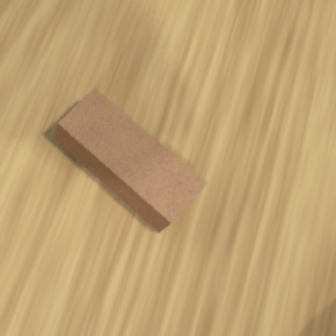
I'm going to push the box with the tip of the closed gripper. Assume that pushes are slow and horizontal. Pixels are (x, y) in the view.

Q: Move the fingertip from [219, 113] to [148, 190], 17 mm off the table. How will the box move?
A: It slides, and turns clockwise by about 40° (seen from above).
